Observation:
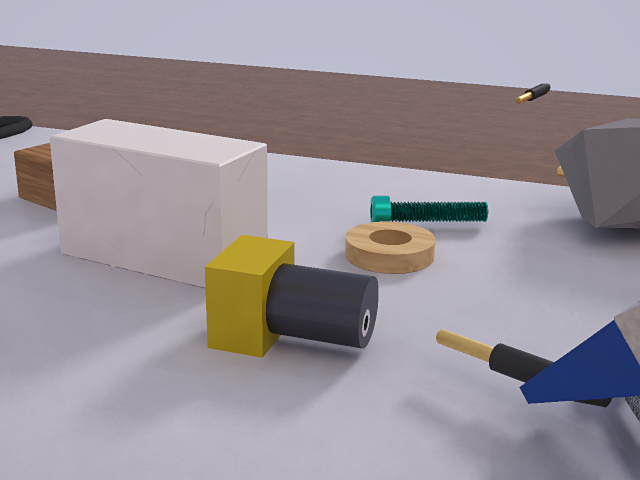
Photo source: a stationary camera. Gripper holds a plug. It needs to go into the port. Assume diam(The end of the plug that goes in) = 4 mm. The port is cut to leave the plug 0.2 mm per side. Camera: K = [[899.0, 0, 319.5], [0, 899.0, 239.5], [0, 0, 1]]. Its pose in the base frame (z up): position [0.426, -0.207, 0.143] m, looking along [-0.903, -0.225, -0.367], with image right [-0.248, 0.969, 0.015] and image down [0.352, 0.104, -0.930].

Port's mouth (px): (365, 322)
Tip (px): (439, 335)
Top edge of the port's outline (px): (367, 315)
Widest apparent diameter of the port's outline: 16 px
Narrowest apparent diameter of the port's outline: 4 px
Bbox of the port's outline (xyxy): [363, 315, 368, 330]
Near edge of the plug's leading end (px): (436, 334)
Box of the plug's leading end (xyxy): [435, 330, 442, 340]
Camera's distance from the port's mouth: 24.5 cm
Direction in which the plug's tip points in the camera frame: [-0.72, -0.23, 0.66]
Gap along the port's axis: 20.1 mm
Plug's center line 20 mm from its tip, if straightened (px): (515, 347)
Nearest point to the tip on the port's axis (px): (439, 334)
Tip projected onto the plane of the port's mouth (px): (365, 323)
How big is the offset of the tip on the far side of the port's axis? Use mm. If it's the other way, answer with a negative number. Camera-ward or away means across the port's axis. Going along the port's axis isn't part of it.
-0.4
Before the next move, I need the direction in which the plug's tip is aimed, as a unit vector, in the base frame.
[-0.50, -0.87, -0.04]
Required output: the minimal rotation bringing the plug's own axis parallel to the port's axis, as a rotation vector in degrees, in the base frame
[-3, 0, 26]
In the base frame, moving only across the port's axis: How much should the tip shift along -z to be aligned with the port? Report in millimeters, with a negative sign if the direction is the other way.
0.0
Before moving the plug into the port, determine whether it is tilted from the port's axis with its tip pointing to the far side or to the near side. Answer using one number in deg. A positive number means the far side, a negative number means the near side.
24.2
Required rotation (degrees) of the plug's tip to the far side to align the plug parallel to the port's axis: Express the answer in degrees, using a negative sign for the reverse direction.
-24.2
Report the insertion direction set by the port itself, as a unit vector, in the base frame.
[-0.07, -1.00, 0.00]
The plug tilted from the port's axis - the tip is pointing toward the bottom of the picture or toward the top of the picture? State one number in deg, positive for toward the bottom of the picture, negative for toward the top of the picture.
-9.4
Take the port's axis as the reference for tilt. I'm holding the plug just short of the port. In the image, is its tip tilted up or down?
Up
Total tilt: 25.9°
